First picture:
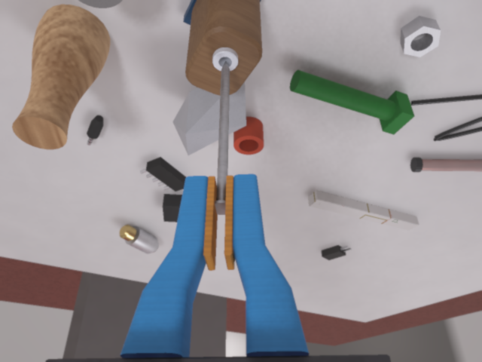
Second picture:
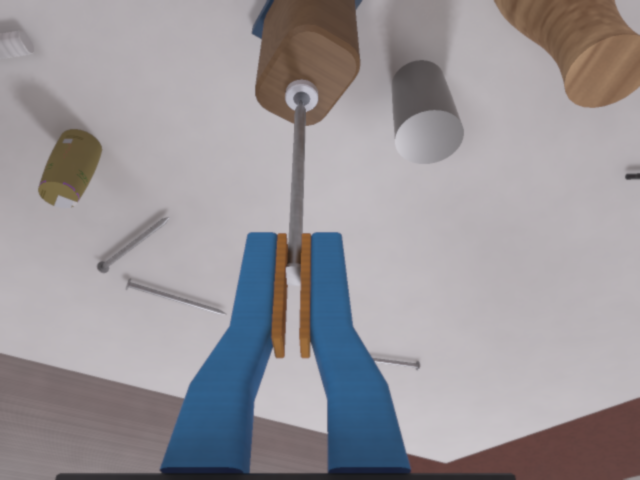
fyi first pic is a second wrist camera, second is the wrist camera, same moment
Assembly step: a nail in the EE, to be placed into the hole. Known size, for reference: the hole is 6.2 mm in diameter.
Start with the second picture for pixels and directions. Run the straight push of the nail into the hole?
Yes. It's lined up and straight, so slide it straight in.
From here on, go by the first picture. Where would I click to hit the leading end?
(225, 61)
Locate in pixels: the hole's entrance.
(225, 62)
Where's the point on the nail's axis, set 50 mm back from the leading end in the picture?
(223, 147)
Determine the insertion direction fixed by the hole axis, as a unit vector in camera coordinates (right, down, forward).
[0.00, -0.83, 0.55]
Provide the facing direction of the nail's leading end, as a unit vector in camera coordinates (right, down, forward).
[0.00, -0.84, 0.55]
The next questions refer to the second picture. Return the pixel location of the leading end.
(300, 100)
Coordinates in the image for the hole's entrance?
(301, 98)
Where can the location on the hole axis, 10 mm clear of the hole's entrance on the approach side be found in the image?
(301, 116)
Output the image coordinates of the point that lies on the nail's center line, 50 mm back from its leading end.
(296, 201)
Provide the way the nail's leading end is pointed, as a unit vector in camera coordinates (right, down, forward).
[0.00, -0.77, 0.64]
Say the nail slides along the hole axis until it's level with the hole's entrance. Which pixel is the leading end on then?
(300, 100)
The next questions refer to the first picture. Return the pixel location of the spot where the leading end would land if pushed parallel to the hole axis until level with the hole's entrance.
(225, 61)
